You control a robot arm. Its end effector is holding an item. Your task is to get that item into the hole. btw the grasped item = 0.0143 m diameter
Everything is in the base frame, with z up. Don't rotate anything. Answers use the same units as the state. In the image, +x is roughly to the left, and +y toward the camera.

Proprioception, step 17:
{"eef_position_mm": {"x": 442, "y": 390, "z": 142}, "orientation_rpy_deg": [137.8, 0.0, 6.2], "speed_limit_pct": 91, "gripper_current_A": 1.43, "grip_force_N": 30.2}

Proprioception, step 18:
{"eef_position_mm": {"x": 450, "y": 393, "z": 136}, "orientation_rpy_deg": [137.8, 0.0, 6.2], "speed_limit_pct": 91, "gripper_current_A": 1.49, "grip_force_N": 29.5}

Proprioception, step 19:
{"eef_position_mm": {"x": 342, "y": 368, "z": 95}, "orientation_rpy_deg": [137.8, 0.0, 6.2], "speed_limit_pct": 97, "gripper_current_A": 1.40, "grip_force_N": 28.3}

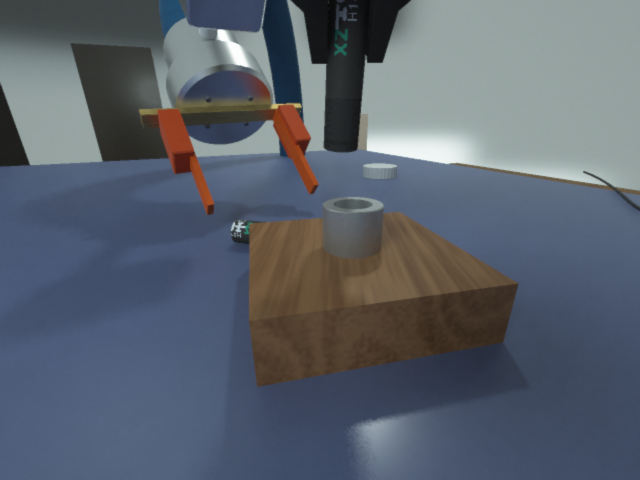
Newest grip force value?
28.3 N
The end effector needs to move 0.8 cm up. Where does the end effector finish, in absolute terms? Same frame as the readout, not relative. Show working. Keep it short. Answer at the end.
Now at {"x": 342, "y": 368, "z": 95}
Move by {"x": 0, "y": 0, "z": 8}
x: 342 + 0 = 342
y: 368 + 0 = 368
z: 95 + 8 = 103
=> {"x": 342, "y": 368, "z": 103}
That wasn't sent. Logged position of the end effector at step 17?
{"x": 442, "y": 390, "z": 142}
